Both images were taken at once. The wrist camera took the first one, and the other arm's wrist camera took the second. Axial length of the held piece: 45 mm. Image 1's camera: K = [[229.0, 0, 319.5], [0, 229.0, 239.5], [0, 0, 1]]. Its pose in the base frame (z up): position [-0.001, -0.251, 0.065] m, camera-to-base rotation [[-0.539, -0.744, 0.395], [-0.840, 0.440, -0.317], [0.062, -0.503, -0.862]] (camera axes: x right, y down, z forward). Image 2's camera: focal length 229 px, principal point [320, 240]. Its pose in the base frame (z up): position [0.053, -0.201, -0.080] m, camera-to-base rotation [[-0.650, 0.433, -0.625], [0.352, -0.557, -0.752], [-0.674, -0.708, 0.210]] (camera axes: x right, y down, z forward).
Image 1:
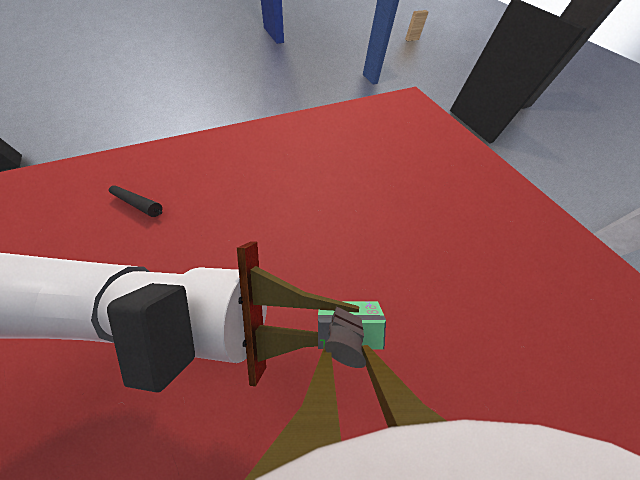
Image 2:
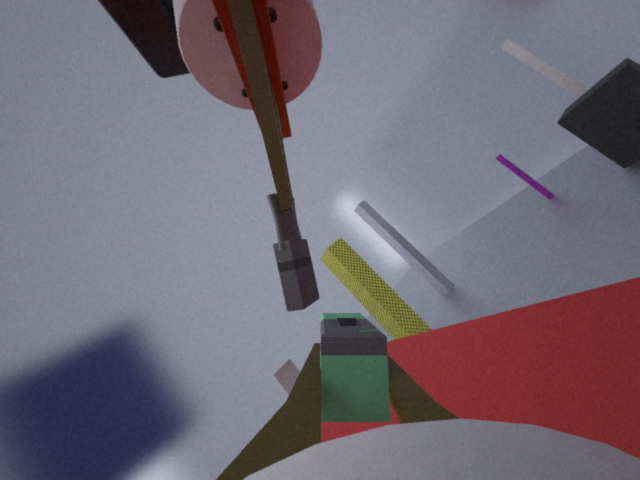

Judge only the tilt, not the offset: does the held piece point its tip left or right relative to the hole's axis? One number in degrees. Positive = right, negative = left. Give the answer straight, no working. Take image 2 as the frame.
+13
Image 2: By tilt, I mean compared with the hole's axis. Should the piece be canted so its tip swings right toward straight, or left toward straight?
Left
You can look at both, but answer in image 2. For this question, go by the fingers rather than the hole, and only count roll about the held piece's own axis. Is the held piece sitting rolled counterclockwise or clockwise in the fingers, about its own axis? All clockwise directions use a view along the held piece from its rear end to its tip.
Clockwise
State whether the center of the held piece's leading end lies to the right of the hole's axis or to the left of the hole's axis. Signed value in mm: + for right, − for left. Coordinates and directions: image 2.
-17.8
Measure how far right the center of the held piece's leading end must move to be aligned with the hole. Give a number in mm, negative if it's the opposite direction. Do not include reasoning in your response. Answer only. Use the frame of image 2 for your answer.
+17.8
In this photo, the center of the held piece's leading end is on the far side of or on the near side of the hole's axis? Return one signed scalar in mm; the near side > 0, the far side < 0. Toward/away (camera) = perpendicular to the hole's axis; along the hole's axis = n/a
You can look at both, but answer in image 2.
+2.1
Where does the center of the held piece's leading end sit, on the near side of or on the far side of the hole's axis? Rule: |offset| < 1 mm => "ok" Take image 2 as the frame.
Near side
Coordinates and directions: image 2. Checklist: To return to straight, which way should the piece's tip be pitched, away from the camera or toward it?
The tip should be pitched 6° toward the camera.
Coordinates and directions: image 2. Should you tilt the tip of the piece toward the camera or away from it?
toward
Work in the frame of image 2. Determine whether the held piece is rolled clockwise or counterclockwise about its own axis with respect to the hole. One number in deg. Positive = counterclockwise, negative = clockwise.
-23
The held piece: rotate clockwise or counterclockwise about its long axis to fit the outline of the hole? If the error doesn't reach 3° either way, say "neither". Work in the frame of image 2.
Counterclockwise
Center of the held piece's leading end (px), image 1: [346, 317]
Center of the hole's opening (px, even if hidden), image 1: [347, 336]
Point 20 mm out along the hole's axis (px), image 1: [350, 359]
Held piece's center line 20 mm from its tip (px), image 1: [346, 330]
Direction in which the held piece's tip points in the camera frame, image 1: [0.13, 0.01, 0.99]
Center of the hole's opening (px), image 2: [348, 321]
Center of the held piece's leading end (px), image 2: [304, 304]
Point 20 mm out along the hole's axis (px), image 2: [347, 272]
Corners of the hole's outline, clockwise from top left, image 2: [336, 318], [355, 318], [362, 326], [340, 326]
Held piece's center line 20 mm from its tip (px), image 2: [294, 256]
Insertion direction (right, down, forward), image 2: [0.00, 0.99, -0.16]
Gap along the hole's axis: 6.9 mm
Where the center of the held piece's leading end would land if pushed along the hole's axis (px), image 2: [304, 322]
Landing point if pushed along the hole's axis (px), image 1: [345, 311]
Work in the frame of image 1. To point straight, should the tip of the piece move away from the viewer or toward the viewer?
toward
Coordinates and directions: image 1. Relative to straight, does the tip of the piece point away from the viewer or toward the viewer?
away
